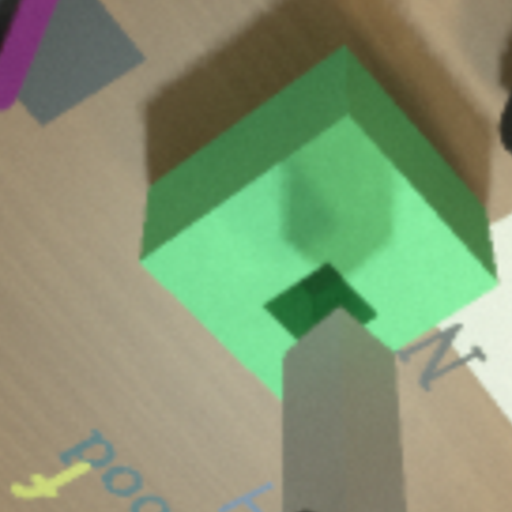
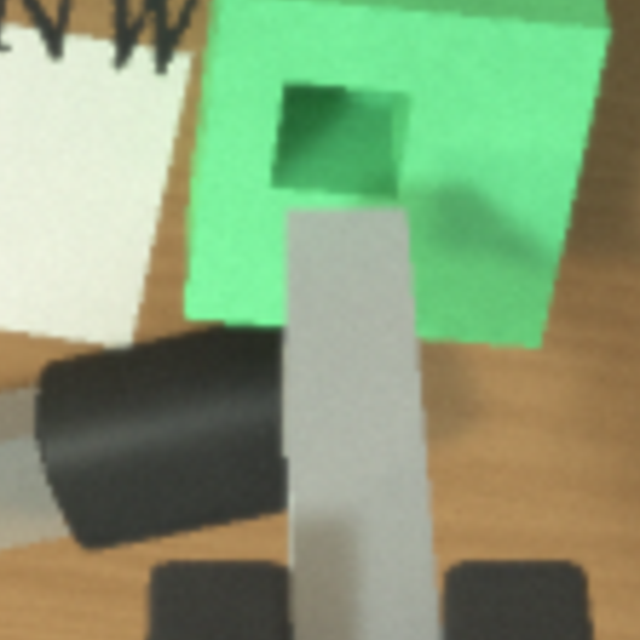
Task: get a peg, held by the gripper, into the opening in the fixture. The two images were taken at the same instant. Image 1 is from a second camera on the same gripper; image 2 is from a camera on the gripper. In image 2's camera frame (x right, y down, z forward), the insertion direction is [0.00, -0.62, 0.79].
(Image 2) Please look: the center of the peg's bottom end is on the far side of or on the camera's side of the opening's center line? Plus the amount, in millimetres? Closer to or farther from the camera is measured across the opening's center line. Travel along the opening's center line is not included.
far side, 3 mm
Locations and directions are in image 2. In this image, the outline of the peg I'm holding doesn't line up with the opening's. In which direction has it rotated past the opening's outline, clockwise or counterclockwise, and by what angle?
Counterclockwise, 6.4°.
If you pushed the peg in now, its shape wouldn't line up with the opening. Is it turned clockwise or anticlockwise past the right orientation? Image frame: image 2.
It's turned anticlockwise past it.
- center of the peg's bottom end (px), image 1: x=339, y=352
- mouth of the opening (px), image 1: x=320, y=310
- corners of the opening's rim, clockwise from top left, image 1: x=261, y=305, x=327, y=261, x=379, y=315, x=314, y=358
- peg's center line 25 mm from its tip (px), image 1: x=343, y=502
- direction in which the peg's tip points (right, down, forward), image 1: [0.01, -0.61, 0.79]
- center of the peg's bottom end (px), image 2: x=344, y=256
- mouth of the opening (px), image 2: x=340, y=141
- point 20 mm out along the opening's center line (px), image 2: x=346, y=304
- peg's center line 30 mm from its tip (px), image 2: x=357, y=538
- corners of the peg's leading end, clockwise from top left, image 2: x=284, y=208, x=406, y=207, x=403, y=303, x=284, y=304
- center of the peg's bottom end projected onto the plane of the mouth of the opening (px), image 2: x=341, y=170
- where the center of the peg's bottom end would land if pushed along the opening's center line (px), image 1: x=337, y=296
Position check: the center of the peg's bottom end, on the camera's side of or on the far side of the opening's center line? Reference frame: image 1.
camera's side
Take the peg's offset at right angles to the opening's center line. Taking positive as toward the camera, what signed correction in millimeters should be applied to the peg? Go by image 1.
-2 mm
